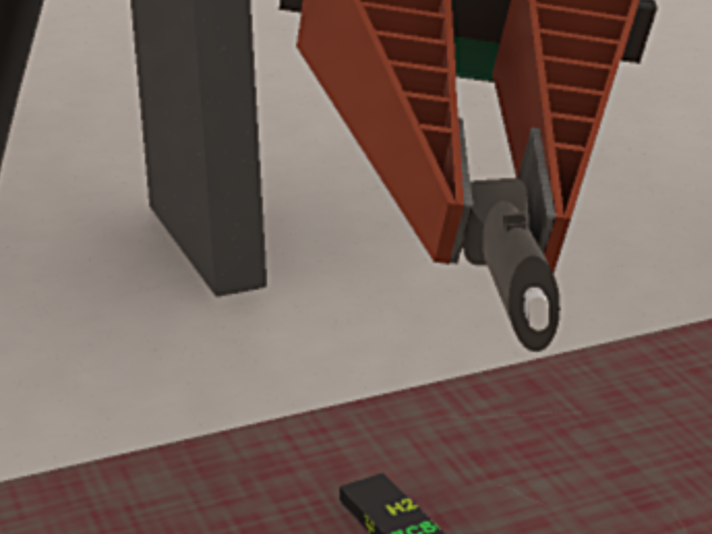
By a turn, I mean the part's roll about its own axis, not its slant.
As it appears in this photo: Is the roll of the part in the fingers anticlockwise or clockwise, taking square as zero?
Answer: anticlockwise
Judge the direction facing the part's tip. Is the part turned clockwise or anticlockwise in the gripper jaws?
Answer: anticlockwise
